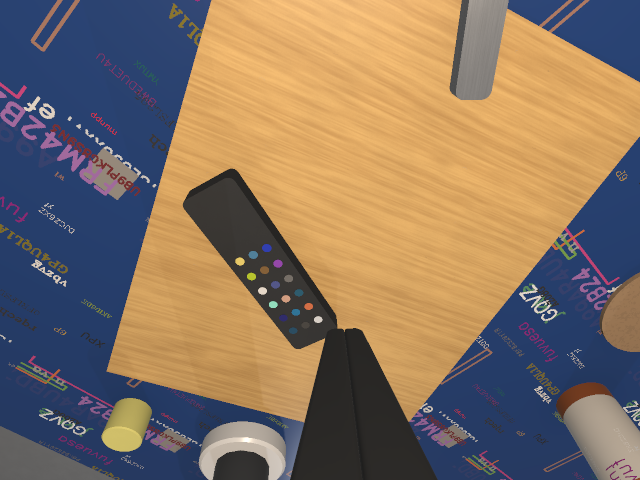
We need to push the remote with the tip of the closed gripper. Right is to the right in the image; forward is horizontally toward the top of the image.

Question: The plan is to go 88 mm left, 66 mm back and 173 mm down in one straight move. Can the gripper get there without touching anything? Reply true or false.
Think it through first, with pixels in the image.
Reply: Path of the gripper's tip: (344, 335) to (194, 237)
Height above the table: 205 mm to 32 mm
Nothing is in the way.
Answer: true
